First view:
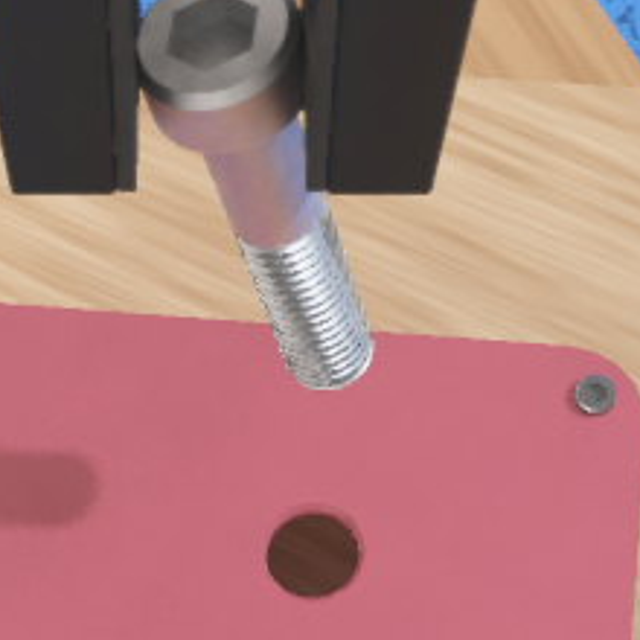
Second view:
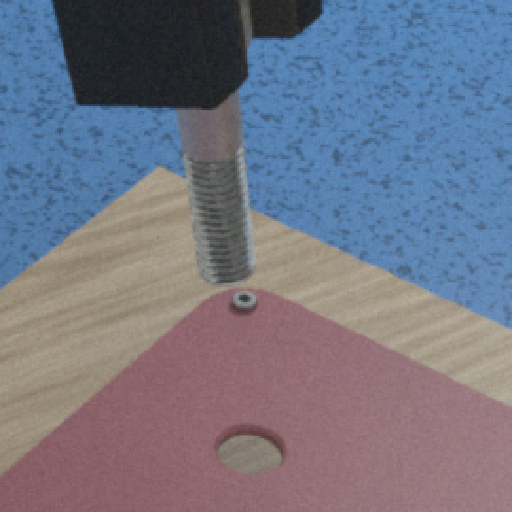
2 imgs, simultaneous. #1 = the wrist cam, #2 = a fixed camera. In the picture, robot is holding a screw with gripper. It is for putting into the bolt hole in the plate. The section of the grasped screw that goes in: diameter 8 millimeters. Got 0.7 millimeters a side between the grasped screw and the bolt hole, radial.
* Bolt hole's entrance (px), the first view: [312, 551]
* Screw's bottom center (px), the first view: [330, 354]
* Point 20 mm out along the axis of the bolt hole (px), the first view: [302, 475]
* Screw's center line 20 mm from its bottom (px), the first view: [281, 221]
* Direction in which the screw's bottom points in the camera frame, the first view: [0.25, 0.37, 0.89]
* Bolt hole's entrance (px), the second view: [250, 449]
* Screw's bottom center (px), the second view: [227, 268]
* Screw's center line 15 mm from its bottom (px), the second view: [217, 183]
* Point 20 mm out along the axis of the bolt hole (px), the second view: [265, 344]
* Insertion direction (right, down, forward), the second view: [-0.01, 0.67, 0.75]
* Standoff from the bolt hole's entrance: 27.6 mm
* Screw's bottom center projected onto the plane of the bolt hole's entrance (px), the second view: [209, 416]
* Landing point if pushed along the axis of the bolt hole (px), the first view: [340, 474]
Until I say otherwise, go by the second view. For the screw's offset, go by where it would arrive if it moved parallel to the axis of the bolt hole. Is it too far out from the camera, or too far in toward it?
Too far out from the camera, 5.8 mm.
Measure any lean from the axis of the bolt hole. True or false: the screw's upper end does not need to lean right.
false
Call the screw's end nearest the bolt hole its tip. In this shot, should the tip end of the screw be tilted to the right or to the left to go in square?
It should be tilted to the left.
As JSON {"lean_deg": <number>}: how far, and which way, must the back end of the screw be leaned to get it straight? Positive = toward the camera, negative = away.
{"lean_deg": -6}
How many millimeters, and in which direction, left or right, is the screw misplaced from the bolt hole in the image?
6.5 mm, left
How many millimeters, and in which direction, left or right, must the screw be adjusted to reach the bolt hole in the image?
6.5 mm, right
